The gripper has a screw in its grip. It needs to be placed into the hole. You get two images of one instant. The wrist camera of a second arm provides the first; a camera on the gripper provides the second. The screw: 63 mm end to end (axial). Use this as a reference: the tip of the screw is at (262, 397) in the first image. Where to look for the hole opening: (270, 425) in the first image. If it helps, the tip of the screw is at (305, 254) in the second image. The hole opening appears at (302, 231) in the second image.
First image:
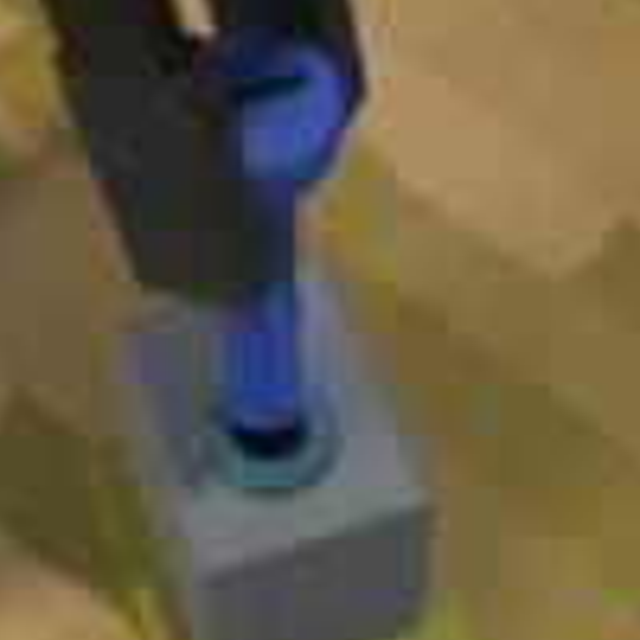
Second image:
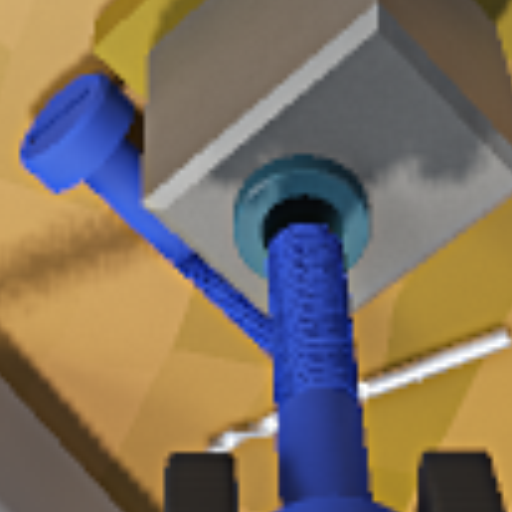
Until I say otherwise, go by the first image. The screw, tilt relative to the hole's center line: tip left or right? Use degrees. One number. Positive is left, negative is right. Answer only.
0

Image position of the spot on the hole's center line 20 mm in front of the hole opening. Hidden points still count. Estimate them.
(267, 347)

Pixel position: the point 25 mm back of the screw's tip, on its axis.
(258, 293)

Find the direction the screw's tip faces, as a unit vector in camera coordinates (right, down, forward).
[0.05, 0.50, 0.87]

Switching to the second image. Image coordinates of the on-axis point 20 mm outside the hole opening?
(310, 322)

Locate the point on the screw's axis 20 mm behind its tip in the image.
(313, 350)

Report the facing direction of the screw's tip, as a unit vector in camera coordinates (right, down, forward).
[0.00, -0.68, 0.74]

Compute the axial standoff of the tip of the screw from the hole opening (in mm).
6.9

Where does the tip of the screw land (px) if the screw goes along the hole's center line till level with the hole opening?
(302, 225)

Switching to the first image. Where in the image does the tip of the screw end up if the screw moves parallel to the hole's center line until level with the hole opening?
(263, 423)
